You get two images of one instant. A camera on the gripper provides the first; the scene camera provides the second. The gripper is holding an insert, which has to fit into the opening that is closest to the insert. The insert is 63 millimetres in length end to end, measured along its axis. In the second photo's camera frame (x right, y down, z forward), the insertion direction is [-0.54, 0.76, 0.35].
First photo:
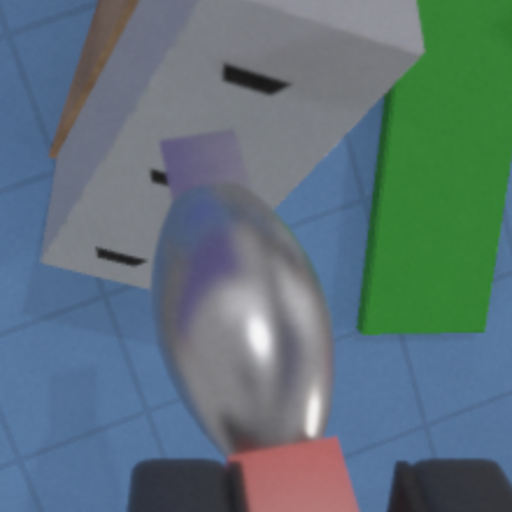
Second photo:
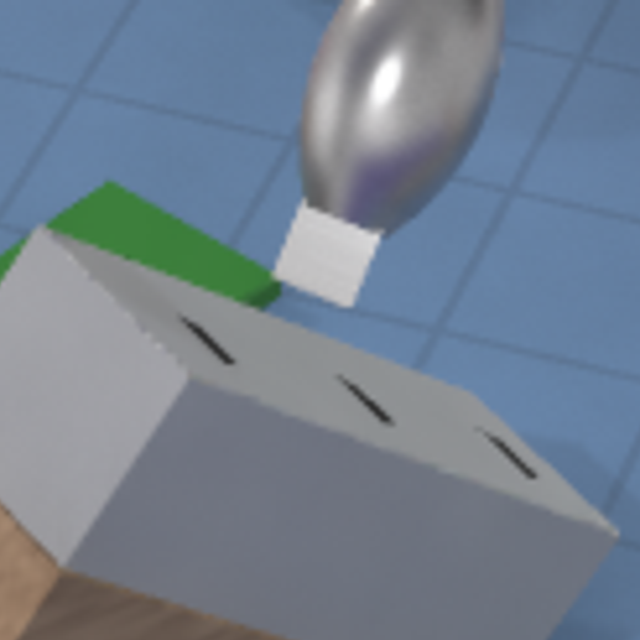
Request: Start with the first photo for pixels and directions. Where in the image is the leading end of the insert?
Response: (195, 140)

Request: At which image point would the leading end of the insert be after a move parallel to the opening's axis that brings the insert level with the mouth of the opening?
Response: (198, 73)

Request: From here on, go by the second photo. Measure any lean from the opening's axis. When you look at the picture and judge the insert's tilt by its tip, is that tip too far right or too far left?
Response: The tip is too far right.

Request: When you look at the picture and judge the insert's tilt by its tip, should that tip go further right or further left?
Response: The tip should go further left.

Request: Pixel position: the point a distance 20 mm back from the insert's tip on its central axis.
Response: (388, 115)

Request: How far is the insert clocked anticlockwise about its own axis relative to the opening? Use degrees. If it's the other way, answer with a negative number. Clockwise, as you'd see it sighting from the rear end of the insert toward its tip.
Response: 20

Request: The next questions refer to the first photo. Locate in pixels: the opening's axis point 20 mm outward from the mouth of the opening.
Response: (253, 207)

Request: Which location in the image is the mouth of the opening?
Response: (252, 81)

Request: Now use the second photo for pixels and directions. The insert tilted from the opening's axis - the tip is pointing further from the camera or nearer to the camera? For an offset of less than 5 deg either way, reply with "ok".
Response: nearer

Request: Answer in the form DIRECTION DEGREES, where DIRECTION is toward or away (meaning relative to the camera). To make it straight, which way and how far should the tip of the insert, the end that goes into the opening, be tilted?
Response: away 11

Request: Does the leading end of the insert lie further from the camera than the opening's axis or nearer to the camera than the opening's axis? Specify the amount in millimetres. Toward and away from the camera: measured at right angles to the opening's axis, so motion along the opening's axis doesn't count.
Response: 3 mm nearer

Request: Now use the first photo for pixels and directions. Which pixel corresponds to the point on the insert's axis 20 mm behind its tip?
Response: (233, 288)

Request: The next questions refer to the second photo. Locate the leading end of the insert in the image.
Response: (316, 294)

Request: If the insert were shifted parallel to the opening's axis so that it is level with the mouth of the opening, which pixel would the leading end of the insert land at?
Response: (257, 382)

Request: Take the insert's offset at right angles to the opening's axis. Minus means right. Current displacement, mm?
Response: -6 mm

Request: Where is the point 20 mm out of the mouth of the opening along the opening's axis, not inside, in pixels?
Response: (314, 186)

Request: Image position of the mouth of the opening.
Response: (210, 342)

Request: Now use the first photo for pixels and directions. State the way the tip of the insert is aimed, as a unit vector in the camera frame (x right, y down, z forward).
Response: [-0.17, -0.82, 0.55]

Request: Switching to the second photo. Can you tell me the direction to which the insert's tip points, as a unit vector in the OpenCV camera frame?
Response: [-0.37, 0.91, 0.19]

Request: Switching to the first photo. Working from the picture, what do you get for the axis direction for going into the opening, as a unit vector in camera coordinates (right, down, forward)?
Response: [0.09, -0.77, 0.63]

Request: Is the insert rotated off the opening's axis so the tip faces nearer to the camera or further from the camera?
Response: nearer
